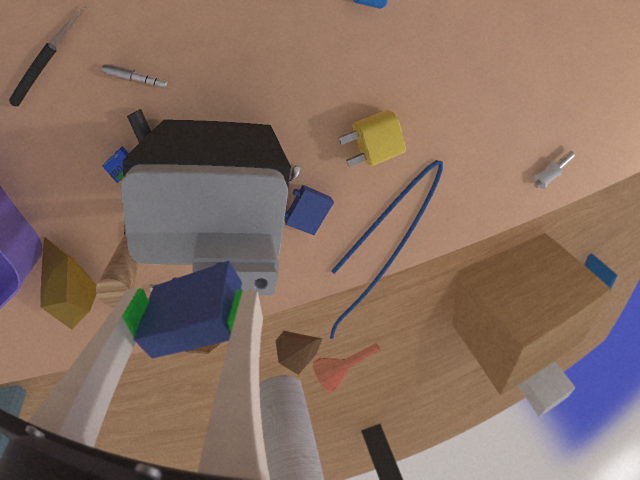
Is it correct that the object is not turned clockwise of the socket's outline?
Yes
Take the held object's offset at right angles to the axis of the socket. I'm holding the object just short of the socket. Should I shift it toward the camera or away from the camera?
I should shift it away from the camera.
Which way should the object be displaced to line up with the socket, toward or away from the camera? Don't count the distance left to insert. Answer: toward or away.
away
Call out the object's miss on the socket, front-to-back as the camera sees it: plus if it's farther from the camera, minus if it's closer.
-7 mm
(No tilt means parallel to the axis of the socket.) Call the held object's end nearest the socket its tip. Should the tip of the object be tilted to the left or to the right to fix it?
The tip should be tilted to the left.
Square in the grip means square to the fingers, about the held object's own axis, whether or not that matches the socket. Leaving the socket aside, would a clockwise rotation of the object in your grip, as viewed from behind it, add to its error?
No
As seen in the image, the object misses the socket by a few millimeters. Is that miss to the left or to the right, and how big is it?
To the left, 17 mm
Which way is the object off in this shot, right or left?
It's off to the left.
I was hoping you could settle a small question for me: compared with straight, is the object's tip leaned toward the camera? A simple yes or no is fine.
Yes
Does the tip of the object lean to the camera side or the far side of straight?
It leans to the camera side, by 2°.
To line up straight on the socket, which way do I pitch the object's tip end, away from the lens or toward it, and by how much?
Away from the lens, 2°
